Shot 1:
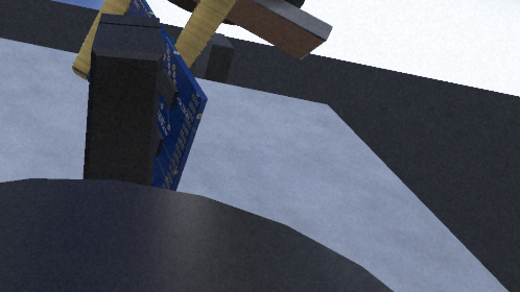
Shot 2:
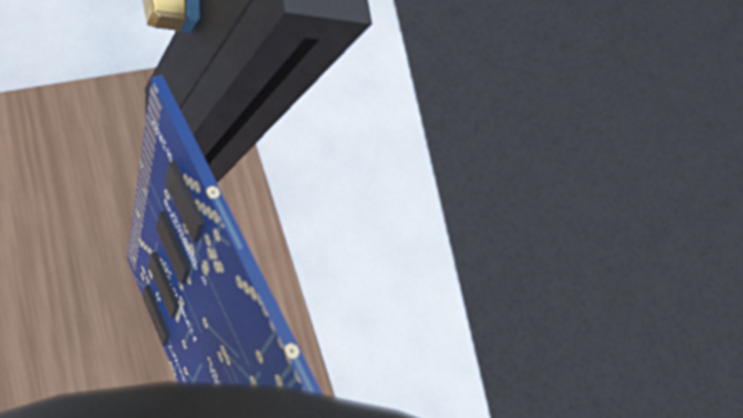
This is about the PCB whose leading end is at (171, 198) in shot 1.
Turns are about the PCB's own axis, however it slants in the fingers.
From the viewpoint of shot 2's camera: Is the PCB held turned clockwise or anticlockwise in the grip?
clockwise

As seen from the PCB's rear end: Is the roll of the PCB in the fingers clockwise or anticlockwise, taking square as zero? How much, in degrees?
14° clockwise

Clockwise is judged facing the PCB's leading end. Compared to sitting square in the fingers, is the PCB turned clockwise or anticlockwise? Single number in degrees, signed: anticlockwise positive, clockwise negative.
14
